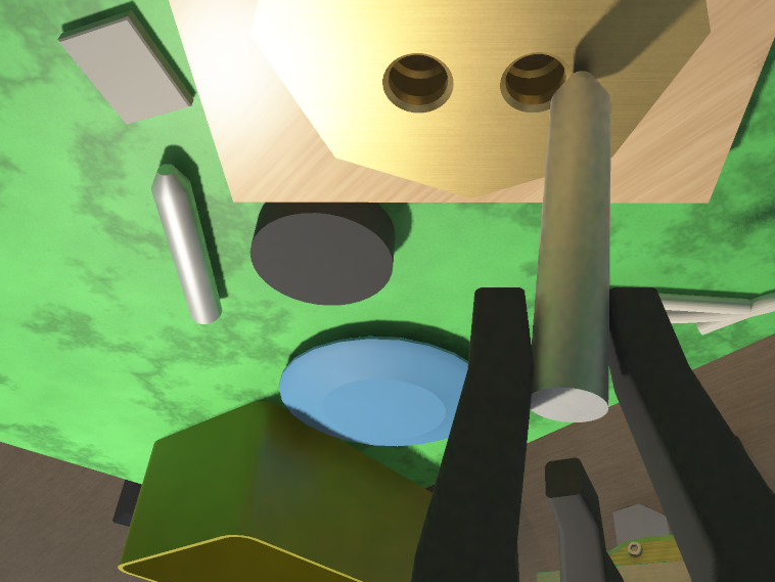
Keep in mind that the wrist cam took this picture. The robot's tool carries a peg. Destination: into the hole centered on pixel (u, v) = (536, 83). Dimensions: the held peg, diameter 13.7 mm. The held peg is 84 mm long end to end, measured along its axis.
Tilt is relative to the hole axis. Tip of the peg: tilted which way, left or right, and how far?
8° to the right
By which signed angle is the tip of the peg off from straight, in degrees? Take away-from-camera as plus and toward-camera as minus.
-3°
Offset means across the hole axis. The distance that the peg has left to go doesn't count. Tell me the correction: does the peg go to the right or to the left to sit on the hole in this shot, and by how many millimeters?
To the left, 10.6 millimeters
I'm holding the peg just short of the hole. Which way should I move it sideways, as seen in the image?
Left.
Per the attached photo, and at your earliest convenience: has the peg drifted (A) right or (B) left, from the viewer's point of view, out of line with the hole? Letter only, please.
A
